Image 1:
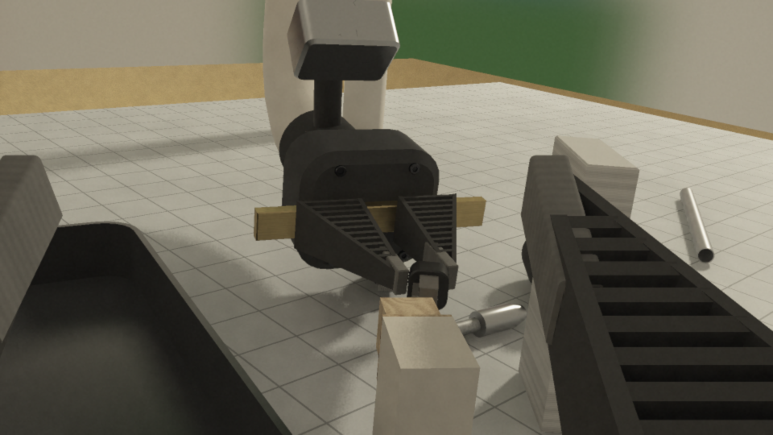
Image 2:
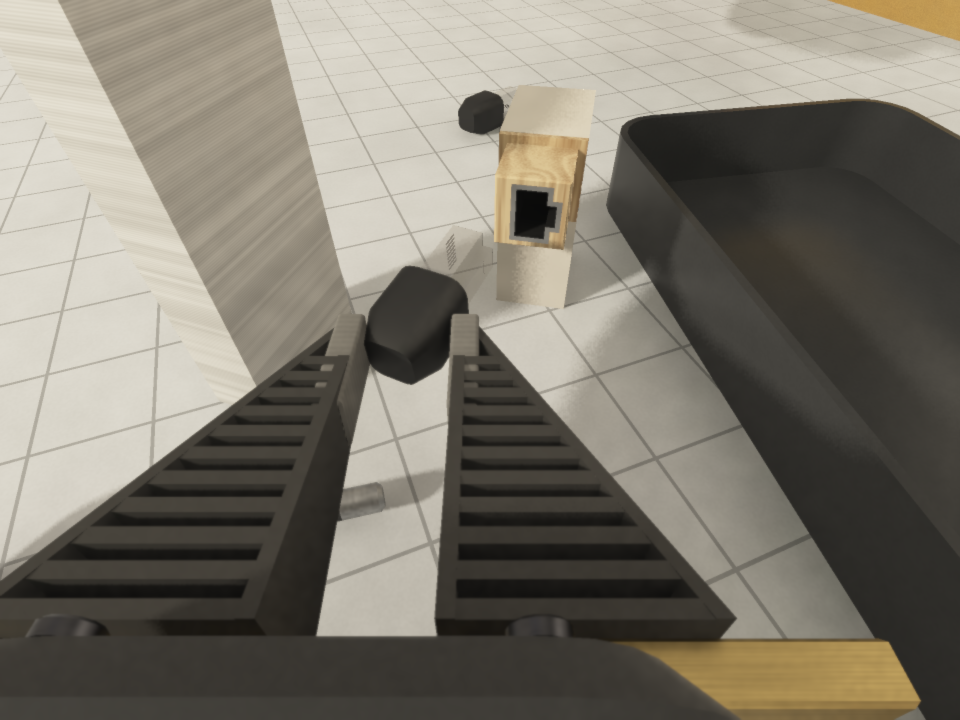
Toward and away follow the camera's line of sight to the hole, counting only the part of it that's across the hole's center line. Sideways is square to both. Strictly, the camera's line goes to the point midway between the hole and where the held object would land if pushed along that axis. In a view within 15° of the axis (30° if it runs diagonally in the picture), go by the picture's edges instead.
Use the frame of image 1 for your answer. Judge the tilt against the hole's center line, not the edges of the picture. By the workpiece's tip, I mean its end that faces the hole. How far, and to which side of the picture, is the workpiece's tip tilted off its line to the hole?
9° to the left

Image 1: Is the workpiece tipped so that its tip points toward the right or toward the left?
Its tip points toward the left.

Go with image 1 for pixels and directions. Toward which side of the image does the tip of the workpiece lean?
Left

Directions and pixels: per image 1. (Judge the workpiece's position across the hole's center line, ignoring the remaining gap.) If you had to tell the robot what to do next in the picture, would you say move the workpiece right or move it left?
I'd say move it left.

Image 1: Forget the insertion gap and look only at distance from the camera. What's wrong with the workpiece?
Too far from the camera.

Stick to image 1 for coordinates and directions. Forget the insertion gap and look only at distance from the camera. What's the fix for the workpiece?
Move it toward the camera.

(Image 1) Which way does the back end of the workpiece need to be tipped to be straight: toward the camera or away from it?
The back end needs to be tipped toward the camera.

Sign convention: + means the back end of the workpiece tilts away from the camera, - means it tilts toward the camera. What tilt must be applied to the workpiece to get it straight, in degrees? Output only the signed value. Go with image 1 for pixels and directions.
-12

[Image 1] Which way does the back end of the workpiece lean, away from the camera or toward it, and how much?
Away from the camera, 12 degrees.
